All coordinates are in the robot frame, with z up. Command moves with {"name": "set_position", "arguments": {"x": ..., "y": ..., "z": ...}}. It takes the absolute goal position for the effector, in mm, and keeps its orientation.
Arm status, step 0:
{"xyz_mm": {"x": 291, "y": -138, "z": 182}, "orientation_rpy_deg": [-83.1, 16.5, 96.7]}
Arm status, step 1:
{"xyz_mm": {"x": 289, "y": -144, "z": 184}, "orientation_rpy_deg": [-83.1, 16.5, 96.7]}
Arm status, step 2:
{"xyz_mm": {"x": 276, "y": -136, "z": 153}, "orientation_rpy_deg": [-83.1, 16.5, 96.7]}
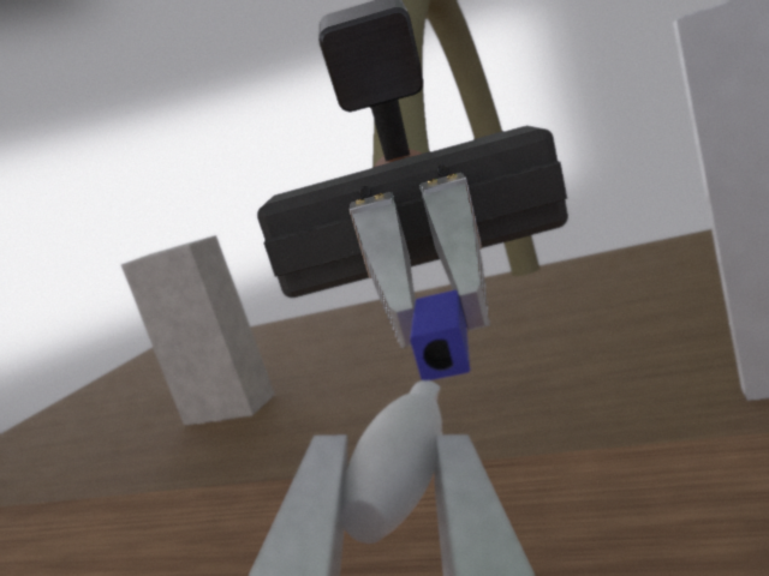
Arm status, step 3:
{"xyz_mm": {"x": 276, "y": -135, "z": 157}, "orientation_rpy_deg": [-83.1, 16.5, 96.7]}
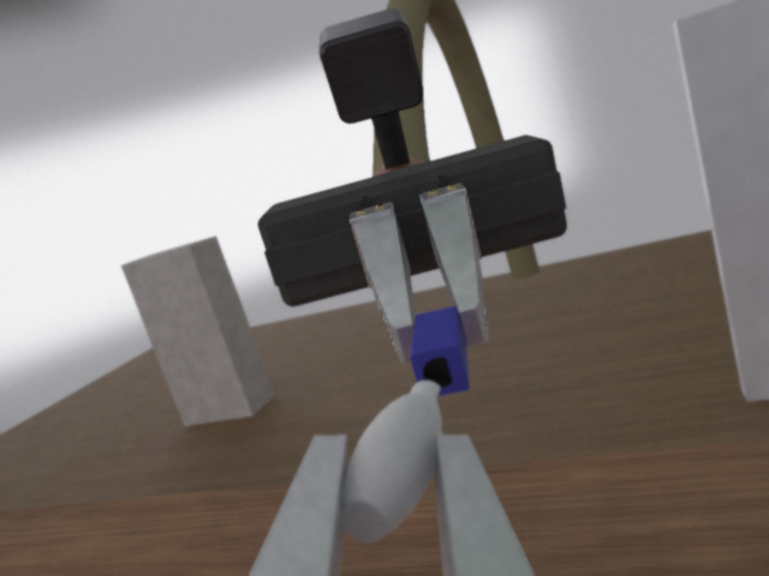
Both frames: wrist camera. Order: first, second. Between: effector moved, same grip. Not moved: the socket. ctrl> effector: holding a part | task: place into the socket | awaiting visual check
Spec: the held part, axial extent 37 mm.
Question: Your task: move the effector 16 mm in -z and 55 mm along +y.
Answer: {"name": "set_position", "arguments": {"x": 276, "y": -80, "z": 141}}
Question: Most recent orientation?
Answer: [-83.1, 16.5, 96.7]
